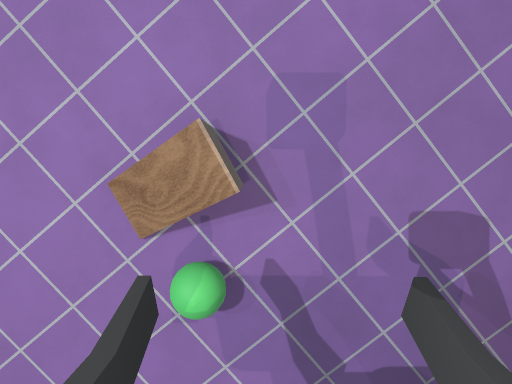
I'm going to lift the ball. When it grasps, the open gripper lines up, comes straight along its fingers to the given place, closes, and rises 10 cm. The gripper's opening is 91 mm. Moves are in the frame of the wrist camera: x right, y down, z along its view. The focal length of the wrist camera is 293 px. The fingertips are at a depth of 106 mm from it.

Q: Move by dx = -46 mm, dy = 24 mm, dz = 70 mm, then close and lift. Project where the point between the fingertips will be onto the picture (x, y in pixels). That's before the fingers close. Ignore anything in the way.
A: (195, 294)

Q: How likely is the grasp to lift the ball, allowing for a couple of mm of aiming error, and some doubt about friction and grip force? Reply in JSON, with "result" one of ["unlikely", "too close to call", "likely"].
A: {"result": "likely"}

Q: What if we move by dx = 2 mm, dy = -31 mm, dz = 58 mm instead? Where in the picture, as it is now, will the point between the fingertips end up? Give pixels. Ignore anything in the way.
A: (276, 204)

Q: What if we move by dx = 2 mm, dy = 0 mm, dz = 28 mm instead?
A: (281, 274)

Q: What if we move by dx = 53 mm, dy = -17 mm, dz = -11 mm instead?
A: (448, 254)

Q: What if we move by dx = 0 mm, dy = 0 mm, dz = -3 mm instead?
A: (282, 299)

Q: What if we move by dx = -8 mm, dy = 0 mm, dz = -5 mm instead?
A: (260, 301)

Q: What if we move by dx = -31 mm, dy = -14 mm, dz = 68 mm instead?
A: (219, 231)

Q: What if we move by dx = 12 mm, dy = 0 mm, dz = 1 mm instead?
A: (313, 295)
